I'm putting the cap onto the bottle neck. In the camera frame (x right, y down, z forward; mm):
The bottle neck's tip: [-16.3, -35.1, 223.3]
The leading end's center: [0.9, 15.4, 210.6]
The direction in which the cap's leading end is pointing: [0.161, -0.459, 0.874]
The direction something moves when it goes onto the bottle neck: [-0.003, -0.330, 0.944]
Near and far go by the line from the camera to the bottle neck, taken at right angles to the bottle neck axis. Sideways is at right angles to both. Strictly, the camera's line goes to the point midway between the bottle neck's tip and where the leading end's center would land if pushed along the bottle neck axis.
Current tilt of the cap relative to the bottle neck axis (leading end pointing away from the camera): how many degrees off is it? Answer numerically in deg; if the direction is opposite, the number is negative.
-9
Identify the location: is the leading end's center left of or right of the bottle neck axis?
Right
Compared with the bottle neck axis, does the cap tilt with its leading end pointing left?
No
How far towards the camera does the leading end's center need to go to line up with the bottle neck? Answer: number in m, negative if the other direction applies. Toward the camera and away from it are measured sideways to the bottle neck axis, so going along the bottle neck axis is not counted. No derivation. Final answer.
0.0412
